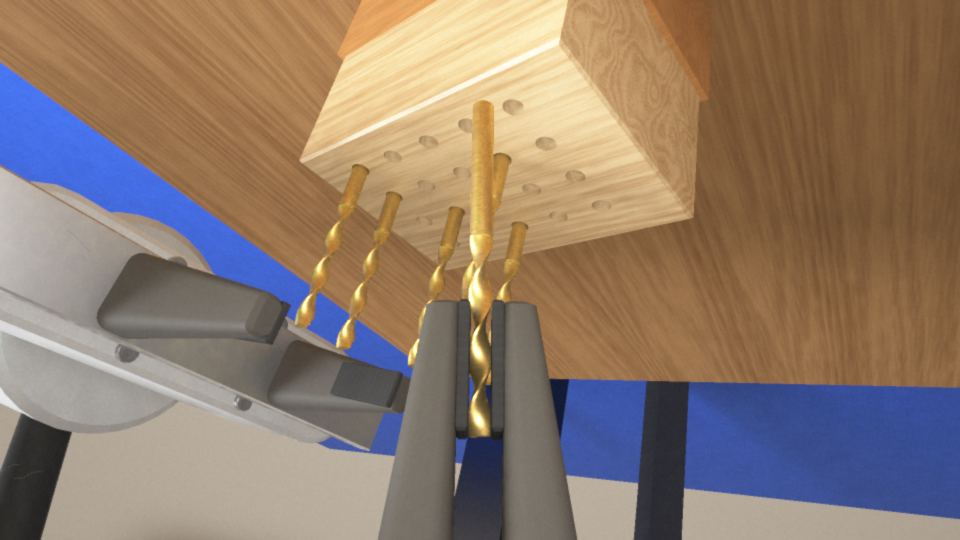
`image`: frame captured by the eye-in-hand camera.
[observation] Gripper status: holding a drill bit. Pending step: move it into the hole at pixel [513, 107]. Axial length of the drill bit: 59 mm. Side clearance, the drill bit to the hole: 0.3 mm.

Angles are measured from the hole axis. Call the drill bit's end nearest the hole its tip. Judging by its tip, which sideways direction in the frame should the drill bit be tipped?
Right

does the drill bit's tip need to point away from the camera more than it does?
yes

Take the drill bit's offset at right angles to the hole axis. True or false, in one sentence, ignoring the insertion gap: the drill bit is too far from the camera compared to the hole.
False, it is not too far from the camera.

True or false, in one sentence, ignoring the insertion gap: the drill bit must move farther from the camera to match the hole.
True, it must move farther from the camera.

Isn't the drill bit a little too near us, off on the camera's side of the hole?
Yes

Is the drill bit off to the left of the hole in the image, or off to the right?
It's off to the left.
